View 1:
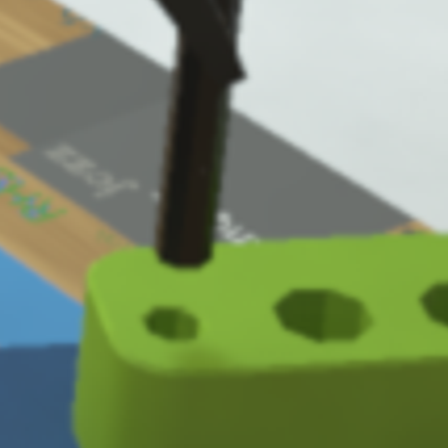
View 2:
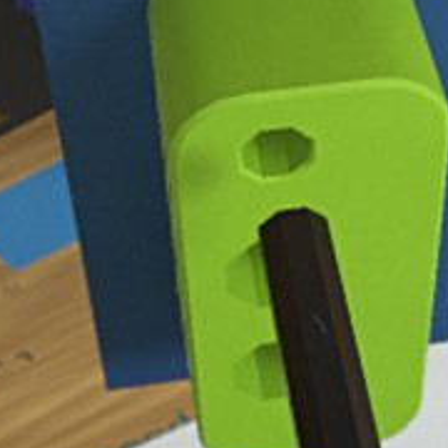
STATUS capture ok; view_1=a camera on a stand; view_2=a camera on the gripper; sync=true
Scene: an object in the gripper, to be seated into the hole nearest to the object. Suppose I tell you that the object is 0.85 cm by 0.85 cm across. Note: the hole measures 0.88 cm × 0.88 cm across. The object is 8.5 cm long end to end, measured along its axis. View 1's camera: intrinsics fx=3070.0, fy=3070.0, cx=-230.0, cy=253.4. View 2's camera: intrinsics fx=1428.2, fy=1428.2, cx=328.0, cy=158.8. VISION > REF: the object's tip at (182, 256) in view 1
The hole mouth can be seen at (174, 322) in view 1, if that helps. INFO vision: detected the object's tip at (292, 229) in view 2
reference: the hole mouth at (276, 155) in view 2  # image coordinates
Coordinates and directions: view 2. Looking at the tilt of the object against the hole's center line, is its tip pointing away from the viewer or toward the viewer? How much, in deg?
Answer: 0°
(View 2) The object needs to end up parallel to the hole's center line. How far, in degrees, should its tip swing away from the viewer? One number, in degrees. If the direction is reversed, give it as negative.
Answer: 0
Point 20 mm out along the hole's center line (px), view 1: (187, 213)
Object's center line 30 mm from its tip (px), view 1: (201, 85)
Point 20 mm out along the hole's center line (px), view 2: (302, 278)
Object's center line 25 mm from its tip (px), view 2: (328, 401)
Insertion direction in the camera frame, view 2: [-0.18, -0.72, 0.67]
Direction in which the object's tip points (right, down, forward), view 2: [-0.18, -0.72, 0.67]
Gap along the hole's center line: 12.3 mm
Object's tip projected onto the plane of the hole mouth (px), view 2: (276, 156)
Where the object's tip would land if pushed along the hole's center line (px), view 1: (175, 322)
